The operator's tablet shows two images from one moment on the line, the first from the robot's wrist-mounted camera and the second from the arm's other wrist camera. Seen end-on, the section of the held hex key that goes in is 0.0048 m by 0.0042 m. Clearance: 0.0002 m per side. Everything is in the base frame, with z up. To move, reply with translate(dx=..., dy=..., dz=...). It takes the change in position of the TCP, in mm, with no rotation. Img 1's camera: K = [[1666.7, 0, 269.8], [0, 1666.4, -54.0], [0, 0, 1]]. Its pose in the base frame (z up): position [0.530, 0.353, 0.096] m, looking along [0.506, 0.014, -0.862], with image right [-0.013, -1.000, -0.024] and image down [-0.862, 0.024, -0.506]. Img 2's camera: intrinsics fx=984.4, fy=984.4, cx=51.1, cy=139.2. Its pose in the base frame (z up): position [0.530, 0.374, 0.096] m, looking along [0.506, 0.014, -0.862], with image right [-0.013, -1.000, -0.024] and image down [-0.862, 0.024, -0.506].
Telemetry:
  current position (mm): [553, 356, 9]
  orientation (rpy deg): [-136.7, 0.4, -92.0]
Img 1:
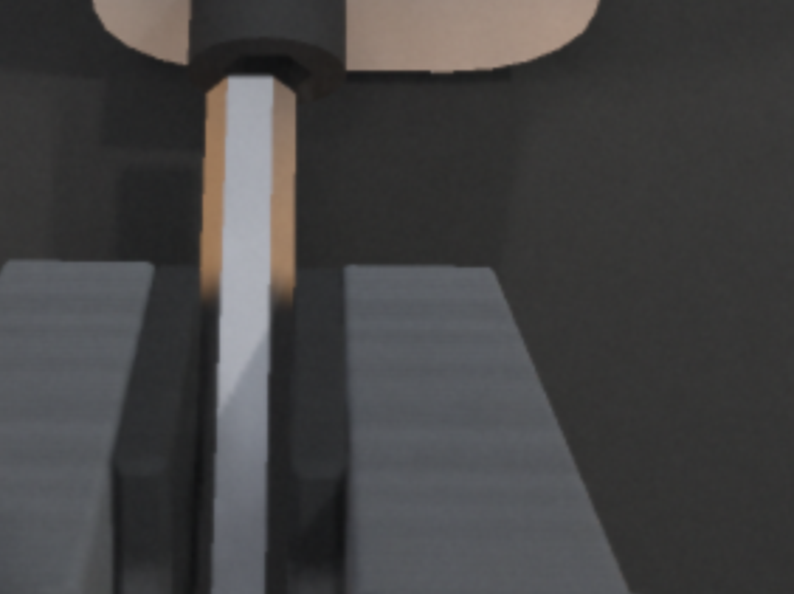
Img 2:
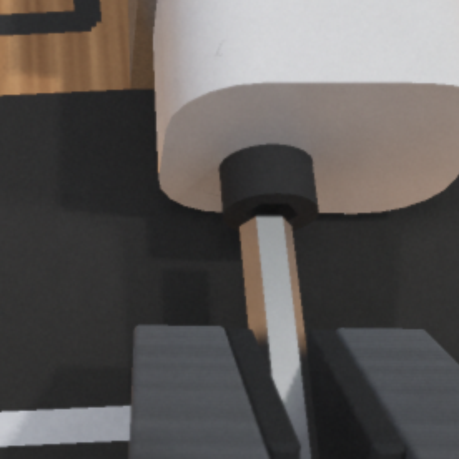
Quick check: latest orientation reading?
[-136.7, 0.4, -92.0]
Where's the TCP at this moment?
[553, 356, 9]
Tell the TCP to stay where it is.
translate(dx=0, dy=0, dz=0)
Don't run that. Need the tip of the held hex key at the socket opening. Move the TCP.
translate(dx=1, dy=-1, dz=-1)
